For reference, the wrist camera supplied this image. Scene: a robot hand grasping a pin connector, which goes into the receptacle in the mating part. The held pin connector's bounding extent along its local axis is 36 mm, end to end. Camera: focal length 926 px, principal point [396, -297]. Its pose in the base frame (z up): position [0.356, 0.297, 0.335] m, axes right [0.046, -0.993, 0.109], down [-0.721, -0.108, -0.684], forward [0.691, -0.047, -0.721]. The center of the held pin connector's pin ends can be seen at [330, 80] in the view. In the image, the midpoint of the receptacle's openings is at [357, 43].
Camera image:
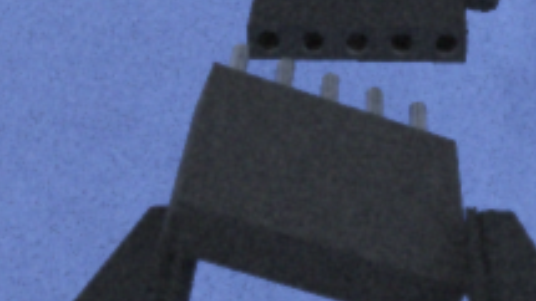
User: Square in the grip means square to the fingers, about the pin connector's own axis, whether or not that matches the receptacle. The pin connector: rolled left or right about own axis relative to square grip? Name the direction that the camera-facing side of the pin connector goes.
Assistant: right

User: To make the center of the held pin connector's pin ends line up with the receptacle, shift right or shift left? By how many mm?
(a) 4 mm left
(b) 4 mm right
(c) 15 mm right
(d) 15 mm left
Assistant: b

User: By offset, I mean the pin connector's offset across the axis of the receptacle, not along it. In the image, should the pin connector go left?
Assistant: No

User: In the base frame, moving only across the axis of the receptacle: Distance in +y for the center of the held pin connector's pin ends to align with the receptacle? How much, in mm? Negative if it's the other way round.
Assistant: -4

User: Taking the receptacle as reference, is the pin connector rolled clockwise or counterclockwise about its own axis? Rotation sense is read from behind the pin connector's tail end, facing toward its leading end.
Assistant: clockwise

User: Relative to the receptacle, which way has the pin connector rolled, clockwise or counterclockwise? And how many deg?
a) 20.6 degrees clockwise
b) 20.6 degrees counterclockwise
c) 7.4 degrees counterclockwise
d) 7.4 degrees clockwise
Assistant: a

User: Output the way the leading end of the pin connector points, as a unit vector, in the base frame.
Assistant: [0.87, 0.00, -0.49]

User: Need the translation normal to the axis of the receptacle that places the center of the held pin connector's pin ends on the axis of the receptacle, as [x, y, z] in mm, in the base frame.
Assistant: [0.2, -4.3, 0.4]

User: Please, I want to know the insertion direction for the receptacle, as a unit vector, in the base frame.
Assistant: [0.87, 0.00, -0.49]
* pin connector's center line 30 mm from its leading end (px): [318, 228]
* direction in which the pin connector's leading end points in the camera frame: [-0.01, -0.30, 0.96]
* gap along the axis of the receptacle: 10 mm
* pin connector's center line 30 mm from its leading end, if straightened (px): [318, 228]
